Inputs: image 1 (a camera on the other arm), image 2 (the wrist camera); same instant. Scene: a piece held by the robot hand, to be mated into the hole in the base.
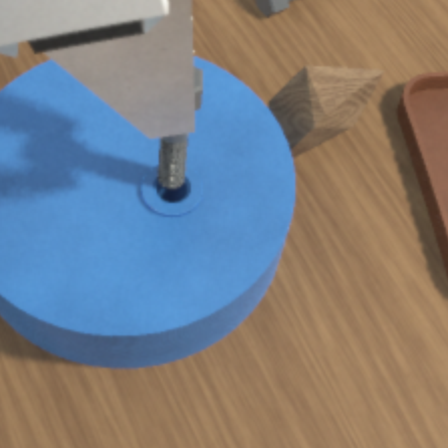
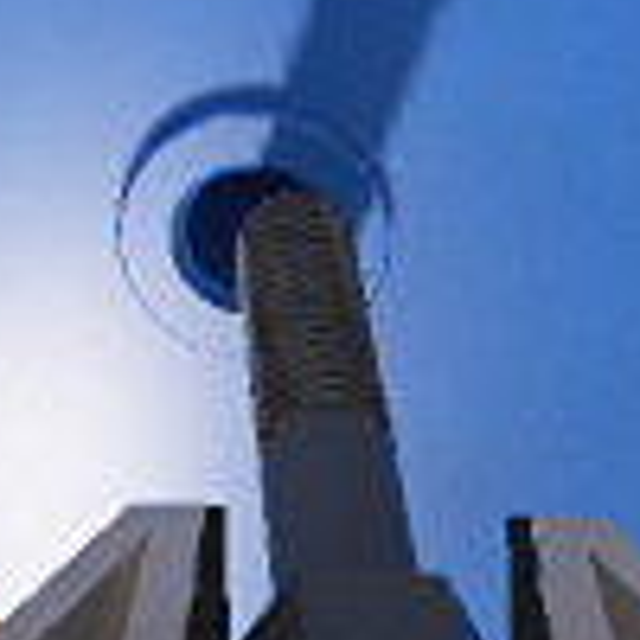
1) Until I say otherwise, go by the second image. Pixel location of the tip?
(294, 242)

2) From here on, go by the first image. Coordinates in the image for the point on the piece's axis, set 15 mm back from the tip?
(173, 152)

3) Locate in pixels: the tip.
(171, 178)

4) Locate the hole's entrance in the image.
(172, 187)

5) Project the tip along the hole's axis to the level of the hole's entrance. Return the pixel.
(171, 179)

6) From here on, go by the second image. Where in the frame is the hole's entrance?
(253, 239)

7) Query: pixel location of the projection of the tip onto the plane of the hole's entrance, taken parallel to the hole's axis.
(294, 238)

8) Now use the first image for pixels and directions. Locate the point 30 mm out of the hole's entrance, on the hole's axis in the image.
(173, 139)

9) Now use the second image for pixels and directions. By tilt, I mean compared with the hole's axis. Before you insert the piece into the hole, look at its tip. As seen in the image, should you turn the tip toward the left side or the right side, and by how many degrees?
The right side, 5 degrees

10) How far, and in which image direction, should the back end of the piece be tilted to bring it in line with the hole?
5° to the left

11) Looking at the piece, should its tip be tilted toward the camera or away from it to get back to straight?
away

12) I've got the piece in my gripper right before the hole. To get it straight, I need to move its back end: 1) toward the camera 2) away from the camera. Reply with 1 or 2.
1

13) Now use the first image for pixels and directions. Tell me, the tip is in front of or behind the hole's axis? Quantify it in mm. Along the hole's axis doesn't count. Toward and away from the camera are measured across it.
3.4 mm behind

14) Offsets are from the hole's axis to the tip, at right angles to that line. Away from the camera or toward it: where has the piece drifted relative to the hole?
Away from it
